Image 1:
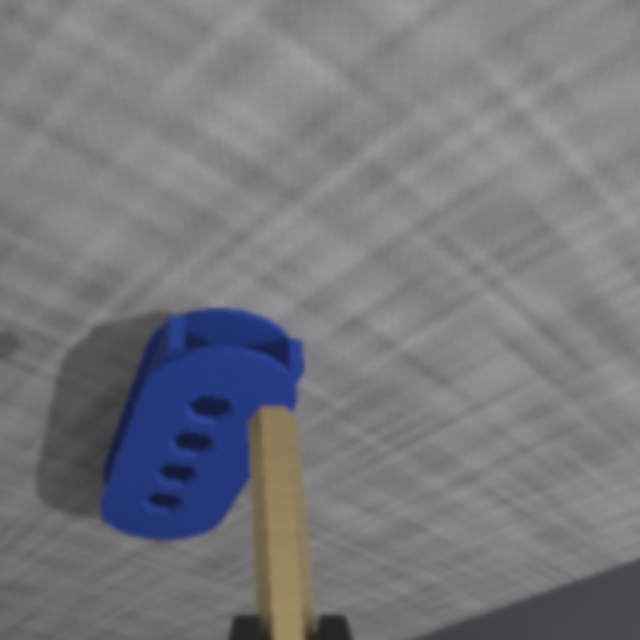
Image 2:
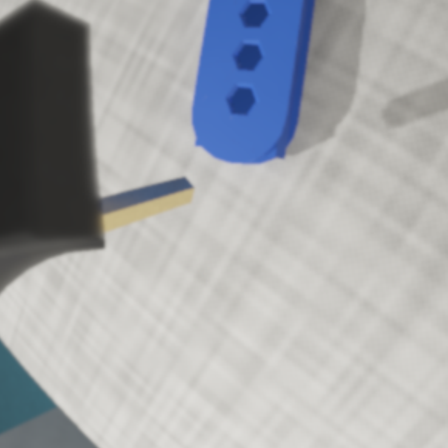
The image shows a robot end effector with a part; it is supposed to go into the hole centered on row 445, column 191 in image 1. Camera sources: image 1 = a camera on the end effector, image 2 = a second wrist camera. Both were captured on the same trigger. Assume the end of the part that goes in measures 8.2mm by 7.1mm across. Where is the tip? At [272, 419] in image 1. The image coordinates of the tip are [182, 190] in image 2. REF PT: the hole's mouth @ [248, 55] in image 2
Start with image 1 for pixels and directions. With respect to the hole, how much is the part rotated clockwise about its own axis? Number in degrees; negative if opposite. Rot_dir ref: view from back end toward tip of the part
-20
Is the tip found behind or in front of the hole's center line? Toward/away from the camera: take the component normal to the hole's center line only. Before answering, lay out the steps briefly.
Image 1: tip at [272, 419], hole at [191, 445]
Image 2: tip at [182, 190], hole at [248, 55]
Let g be the gap along the axis, d the offset away from image 1's camera, and s the offset to the right in image 1
s ≈ 15.2 mm
In image 1 it looks -4.6 mm out along the axis: 0.83 g + 0.55 d - 0.03 s = -4.6
In image 2 it looks 38.2 mm across the axis (down is positive): -0.73 d + 0.68 s = 38.2
Solving: g = 20.3 mm, d = -38.2 mm
Final answer: in front
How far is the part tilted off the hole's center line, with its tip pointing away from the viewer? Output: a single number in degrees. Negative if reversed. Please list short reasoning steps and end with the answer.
If it were straight, the part would be seen about 55° from end-on
It's seen about 47° from end-on
Its back end leans 55 - 47 = 8° toward the viewer, so its tip points away from the viewer
Final answer: 8
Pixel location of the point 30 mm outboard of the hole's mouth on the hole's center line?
[190, 570]
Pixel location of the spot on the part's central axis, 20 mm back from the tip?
[279, 514]
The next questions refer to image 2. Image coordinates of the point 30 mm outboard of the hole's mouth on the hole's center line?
[196, 25]
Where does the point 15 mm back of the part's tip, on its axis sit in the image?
[149, 200]
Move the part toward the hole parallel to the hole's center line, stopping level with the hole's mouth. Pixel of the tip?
[219, 189]
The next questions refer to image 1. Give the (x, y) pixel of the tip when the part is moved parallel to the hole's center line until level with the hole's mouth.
[269, 328]
